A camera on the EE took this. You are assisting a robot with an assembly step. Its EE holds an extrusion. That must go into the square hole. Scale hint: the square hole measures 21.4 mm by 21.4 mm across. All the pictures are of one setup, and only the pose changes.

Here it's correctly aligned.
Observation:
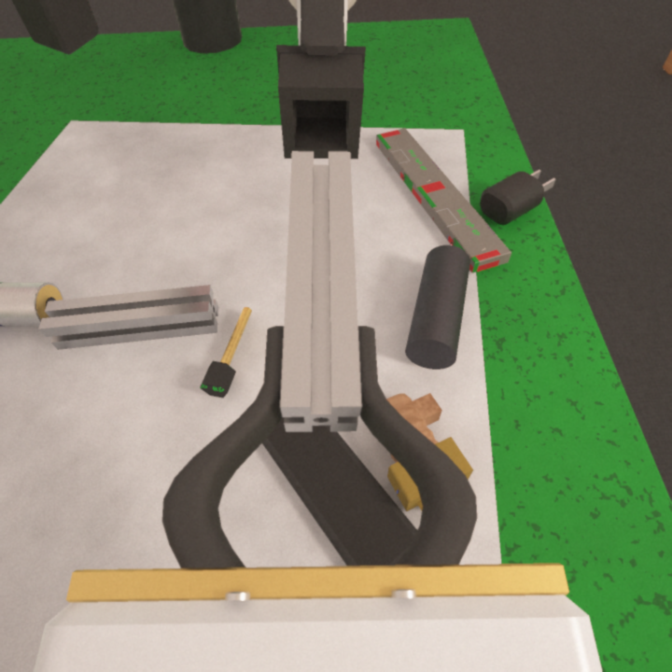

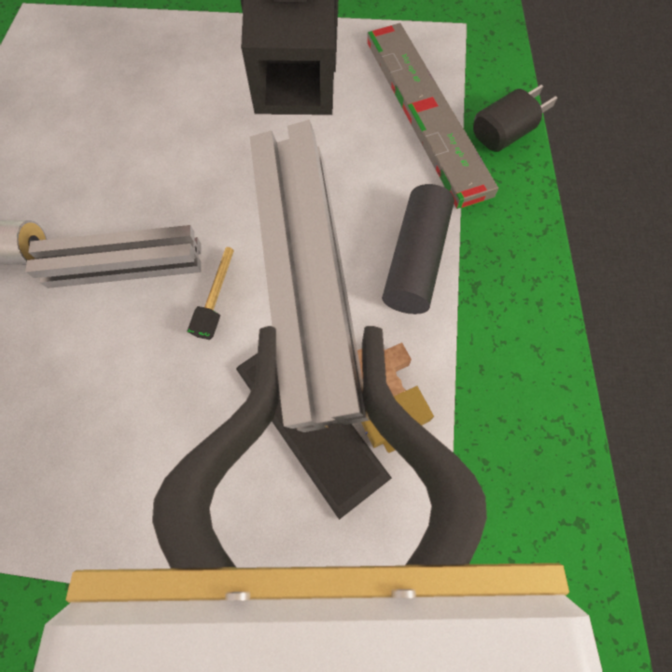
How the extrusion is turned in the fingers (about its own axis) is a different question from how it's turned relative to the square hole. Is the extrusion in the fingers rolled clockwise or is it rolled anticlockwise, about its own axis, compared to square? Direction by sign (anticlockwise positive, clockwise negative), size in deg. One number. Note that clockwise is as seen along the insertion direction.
13.1

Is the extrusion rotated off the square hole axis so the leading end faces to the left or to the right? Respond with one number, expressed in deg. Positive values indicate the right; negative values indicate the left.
-7.8

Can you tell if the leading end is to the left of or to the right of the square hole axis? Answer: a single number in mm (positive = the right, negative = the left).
0

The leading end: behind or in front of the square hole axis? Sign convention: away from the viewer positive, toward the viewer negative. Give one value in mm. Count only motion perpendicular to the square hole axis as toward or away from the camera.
-6

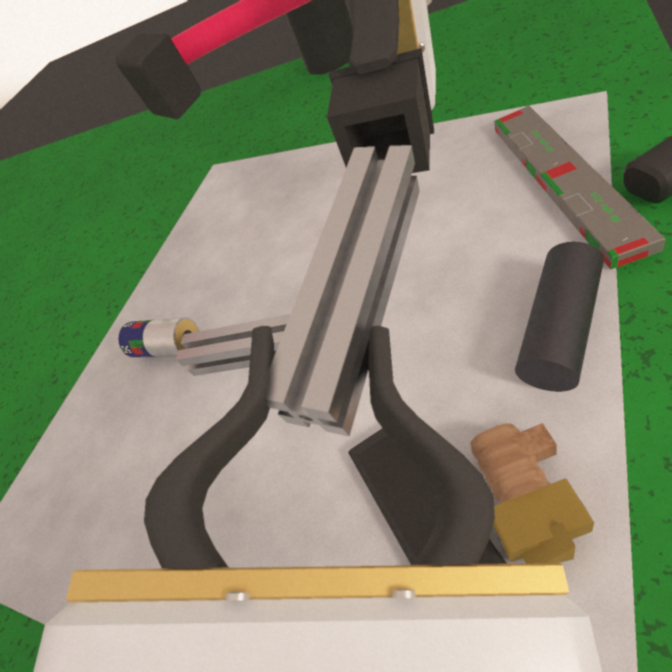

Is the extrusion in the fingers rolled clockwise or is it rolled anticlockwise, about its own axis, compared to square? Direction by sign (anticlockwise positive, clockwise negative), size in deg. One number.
18.9

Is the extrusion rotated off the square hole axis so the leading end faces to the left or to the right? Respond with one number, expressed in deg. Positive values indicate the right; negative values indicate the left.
10.5

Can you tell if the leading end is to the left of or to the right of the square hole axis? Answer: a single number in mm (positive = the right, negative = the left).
3

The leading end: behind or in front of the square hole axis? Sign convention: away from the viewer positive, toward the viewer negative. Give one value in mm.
-1

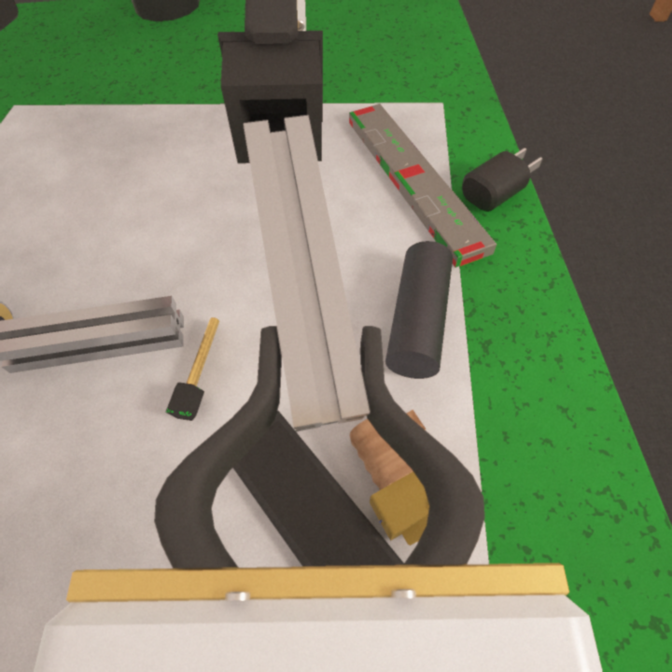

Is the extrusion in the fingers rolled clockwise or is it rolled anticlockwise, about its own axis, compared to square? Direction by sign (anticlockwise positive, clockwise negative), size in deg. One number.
-1.3

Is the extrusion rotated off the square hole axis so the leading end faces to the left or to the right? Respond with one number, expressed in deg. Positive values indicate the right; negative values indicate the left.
-8.1

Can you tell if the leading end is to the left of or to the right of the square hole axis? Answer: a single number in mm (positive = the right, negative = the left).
1

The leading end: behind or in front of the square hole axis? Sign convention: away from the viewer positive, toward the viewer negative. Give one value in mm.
-2

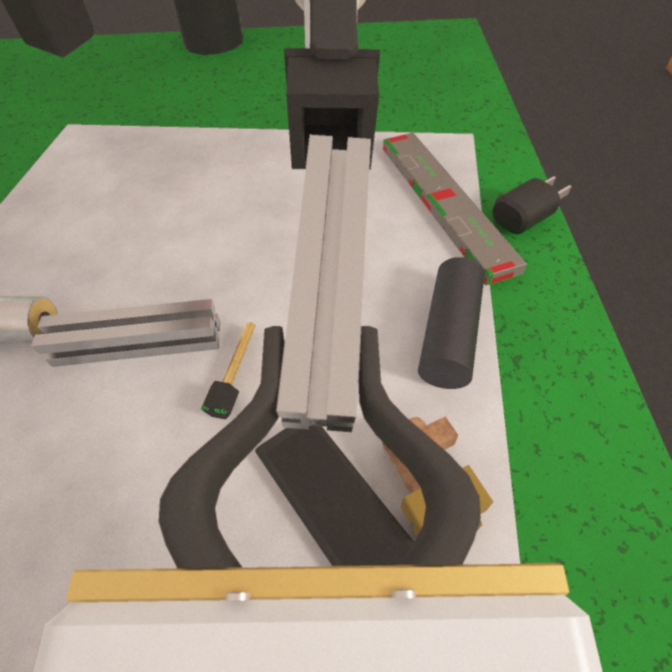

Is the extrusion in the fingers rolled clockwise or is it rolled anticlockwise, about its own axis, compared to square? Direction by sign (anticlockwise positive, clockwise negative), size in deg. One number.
0.3

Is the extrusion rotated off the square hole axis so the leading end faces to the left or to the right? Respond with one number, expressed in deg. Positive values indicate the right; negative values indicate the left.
4.9

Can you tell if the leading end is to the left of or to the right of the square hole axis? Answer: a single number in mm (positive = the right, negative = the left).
2

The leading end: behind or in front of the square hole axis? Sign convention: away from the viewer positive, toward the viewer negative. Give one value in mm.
0

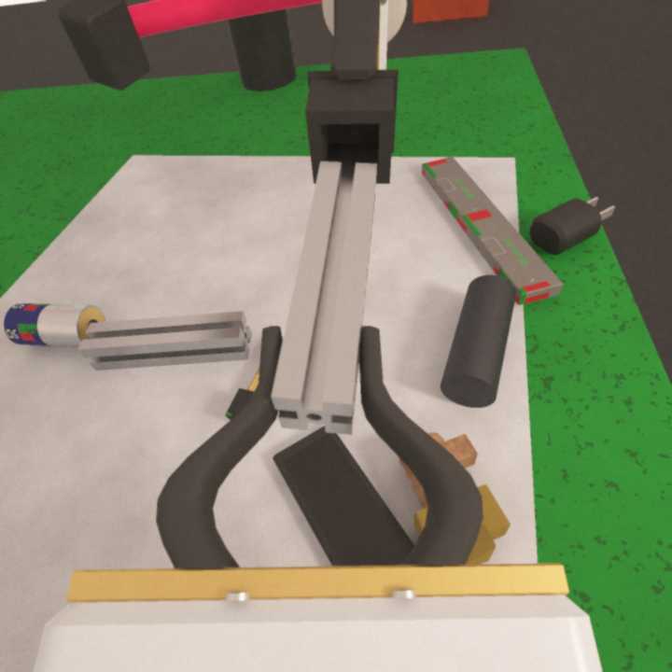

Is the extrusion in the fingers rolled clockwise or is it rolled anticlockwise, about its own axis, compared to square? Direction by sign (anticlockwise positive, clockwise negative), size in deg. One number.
3.1

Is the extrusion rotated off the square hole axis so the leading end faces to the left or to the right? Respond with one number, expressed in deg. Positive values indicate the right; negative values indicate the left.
2.4

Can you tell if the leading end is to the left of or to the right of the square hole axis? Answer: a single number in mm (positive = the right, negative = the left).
1

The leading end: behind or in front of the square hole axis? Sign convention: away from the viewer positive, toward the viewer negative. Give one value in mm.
5

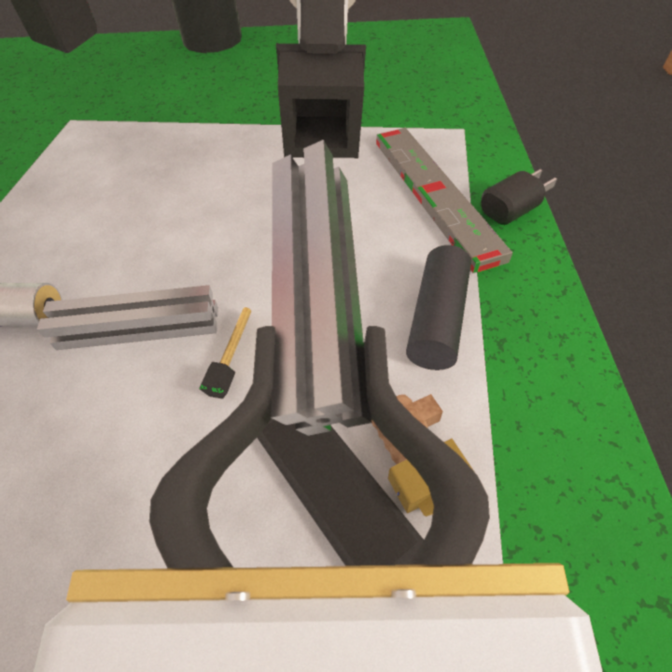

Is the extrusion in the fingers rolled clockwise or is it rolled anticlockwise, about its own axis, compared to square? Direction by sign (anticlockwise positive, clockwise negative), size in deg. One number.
26.7

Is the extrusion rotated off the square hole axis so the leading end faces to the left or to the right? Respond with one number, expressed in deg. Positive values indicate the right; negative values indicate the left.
-2.7

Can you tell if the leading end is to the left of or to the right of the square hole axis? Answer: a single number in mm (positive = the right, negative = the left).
-4

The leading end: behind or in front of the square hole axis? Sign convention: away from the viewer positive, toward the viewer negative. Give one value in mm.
0

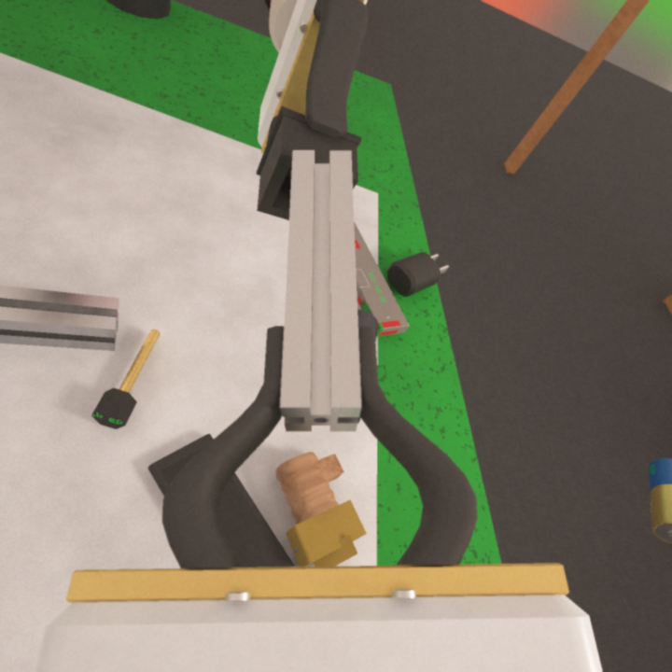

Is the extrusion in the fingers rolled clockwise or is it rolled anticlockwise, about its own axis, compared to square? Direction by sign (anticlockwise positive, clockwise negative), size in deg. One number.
0.0

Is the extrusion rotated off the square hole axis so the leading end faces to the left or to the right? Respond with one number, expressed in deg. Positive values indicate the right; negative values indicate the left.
0.1

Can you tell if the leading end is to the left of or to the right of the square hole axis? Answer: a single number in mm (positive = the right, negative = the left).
6

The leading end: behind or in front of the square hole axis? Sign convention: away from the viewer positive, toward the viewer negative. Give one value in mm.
-16
